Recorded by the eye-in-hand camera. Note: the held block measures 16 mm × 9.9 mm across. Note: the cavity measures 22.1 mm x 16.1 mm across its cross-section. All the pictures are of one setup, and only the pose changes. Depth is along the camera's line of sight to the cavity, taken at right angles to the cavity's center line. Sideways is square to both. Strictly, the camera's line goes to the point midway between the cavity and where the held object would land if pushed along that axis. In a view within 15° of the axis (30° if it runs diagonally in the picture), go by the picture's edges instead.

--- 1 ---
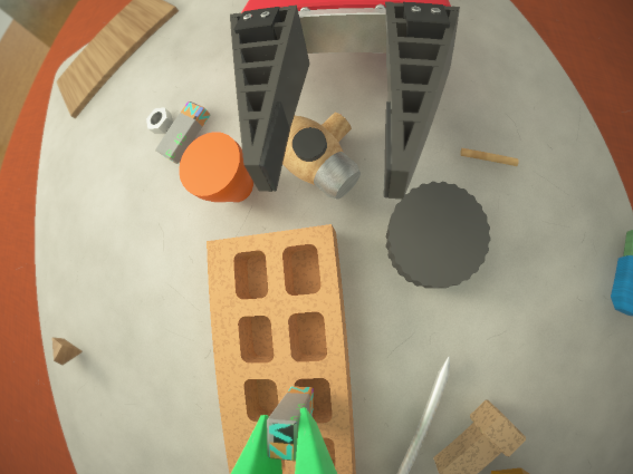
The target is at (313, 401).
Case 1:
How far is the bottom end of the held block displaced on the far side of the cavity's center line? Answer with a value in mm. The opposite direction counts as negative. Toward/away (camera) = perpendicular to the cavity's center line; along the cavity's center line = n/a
2.1
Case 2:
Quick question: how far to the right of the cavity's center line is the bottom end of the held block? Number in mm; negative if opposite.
-3.9
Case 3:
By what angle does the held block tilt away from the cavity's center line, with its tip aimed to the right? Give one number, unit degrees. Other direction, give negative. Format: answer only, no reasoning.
-2.4
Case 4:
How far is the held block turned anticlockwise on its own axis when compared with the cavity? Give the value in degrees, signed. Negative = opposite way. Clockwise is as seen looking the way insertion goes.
-5.3
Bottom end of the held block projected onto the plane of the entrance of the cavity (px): (303, 400)
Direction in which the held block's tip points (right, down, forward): [0.21, 0.21, 0.95]

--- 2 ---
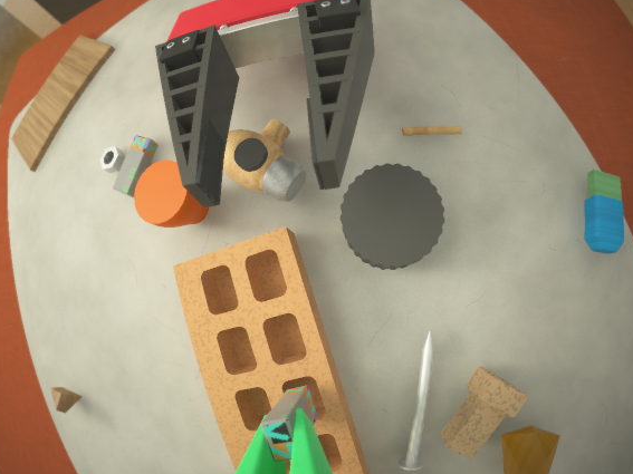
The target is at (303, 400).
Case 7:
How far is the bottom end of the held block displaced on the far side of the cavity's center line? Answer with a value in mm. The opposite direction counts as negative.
0.0
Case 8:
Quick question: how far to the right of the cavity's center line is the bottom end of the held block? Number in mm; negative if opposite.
0.0
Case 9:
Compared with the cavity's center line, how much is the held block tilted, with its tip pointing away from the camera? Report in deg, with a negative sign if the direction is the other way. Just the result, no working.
0.0
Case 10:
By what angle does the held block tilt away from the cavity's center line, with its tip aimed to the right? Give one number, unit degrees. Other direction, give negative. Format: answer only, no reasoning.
0.0
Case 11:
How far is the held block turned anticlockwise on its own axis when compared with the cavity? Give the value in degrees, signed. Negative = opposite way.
0.0
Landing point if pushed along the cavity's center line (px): (303, 400)
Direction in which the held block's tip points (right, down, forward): [0.22, 0.21, 0.95]

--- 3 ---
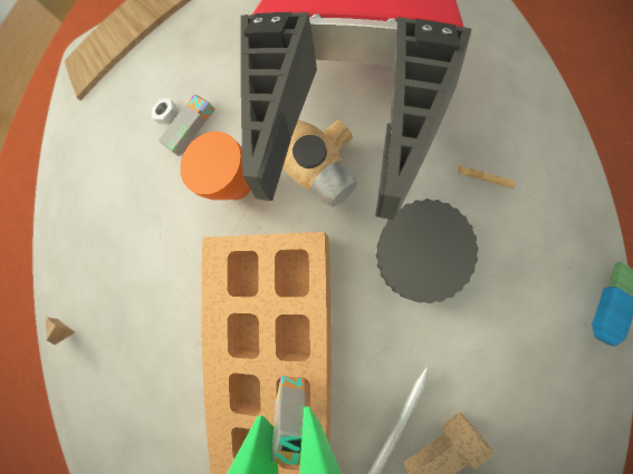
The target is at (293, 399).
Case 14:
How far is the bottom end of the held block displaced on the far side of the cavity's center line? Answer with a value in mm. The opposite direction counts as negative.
-6.3
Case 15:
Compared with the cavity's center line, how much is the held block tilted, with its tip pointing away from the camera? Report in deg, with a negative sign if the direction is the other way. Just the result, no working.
-6.2
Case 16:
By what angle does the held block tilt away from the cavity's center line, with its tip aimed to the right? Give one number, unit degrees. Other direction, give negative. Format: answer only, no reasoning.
-17.8
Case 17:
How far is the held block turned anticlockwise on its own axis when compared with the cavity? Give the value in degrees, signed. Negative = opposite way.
-12.9
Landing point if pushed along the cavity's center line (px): (293, 385)
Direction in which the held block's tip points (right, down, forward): [0.01, -0.03, 1.00]

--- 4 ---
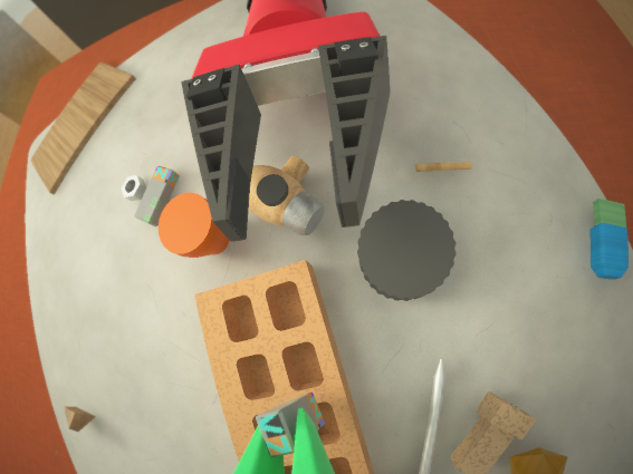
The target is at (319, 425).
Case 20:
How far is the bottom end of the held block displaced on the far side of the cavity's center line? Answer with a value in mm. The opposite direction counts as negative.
-7.3
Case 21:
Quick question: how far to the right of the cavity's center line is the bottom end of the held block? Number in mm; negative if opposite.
-7.5
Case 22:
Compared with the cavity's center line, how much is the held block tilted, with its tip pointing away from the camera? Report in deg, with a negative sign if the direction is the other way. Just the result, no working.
0.4
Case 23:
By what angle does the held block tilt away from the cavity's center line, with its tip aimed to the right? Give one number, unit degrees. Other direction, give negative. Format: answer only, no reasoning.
6.5
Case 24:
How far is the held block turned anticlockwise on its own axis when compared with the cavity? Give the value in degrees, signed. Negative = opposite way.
5.7
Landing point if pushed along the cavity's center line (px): (312, 405)
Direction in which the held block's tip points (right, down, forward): [0.34, 0.35, 0.87]
